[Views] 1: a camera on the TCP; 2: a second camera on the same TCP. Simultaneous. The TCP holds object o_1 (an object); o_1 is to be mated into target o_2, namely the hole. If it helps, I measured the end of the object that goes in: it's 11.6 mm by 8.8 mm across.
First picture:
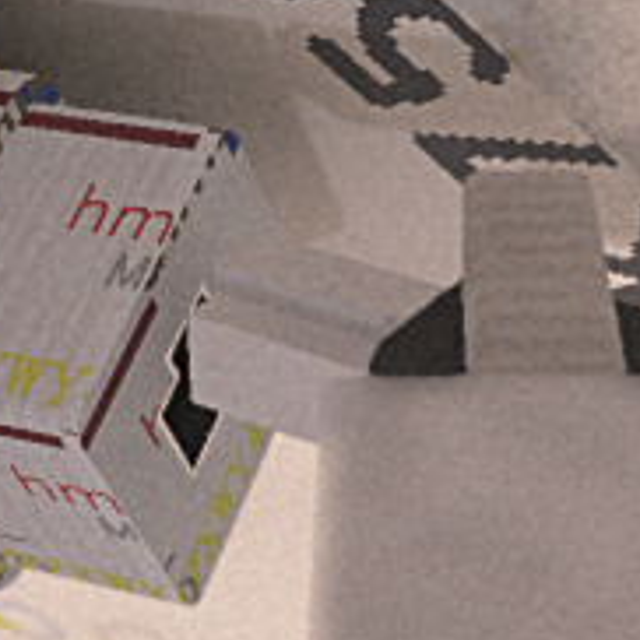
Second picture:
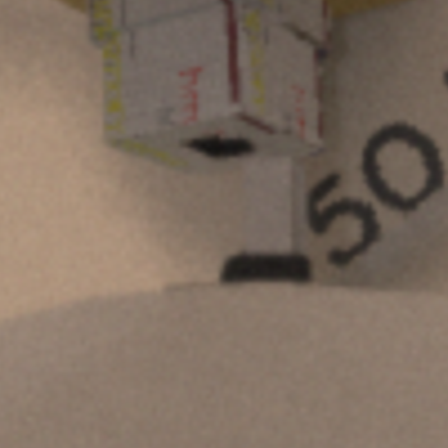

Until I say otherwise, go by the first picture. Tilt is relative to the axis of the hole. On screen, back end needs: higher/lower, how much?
Higher, 7°
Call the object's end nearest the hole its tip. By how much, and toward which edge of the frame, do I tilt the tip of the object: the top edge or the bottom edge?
7° toward the bottom edge
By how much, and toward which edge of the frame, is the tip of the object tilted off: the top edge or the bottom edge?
7° toward the top edge
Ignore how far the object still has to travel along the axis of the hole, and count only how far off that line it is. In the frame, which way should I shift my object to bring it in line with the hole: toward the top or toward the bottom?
bottom
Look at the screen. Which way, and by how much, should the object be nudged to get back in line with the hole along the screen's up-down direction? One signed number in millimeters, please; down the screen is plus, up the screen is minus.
+3.8 mm
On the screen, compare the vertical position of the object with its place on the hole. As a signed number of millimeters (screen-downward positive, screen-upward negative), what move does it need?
+3.8 mm
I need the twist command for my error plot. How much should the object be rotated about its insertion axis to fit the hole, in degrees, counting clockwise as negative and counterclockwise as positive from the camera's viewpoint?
28°
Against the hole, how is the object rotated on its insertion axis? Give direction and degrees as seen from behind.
Clockwise 28°
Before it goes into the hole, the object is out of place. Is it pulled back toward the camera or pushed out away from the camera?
Pulled back
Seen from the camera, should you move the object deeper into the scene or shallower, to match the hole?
Deeper
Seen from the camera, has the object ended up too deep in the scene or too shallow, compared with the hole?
Too shallow
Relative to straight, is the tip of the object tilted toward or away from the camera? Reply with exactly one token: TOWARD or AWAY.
AWAY
